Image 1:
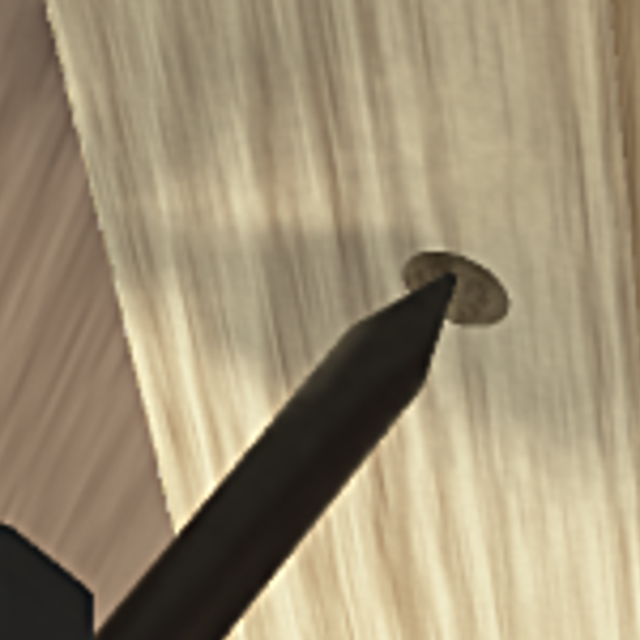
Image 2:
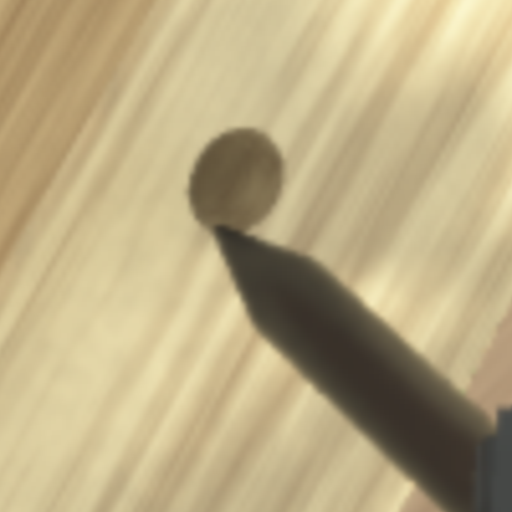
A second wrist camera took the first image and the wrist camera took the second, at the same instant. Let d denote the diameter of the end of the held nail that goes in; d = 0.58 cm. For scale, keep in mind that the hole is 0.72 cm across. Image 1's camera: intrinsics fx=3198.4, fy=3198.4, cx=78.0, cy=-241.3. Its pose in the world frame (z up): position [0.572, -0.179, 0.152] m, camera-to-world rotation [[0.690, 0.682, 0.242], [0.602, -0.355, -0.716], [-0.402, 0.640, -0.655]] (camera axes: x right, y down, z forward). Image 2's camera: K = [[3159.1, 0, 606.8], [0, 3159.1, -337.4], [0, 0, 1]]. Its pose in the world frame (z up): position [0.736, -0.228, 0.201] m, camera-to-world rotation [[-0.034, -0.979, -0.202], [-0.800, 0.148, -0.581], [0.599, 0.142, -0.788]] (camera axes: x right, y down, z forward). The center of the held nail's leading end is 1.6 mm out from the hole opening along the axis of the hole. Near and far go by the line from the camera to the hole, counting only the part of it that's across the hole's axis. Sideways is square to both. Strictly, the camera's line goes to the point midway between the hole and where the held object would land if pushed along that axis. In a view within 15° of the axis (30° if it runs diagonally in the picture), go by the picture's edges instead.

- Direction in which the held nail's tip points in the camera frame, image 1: [0.55, -0.48, 0.68]
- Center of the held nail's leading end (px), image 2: (217, 230)
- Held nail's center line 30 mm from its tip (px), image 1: (200, 586)
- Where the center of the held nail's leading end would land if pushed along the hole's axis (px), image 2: (205, 222)
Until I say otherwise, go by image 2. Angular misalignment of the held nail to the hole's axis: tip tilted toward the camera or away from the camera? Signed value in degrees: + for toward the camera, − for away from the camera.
9
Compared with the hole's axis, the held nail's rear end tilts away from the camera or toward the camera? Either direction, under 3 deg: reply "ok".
Away
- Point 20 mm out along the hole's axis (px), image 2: (405, 272)
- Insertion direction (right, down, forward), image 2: [-0.60, -0.14, 0.79]
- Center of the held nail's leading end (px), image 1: (451, 276)
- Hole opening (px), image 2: (236, 181)
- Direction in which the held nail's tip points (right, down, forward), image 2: [-0.60, -0.36, 0.72]
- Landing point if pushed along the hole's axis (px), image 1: (459, 258)
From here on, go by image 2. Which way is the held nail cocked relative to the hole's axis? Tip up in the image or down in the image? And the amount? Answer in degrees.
Up, 10 deg
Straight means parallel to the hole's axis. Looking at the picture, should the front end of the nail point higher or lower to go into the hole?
lower
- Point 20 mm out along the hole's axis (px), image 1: (347, 538)
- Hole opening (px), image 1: (455, 289)
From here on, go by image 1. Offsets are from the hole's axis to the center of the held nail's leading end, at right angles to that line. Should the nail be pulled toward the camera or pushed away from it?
pushed
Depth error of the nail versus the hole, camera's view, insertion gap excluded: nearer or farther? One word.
nearer
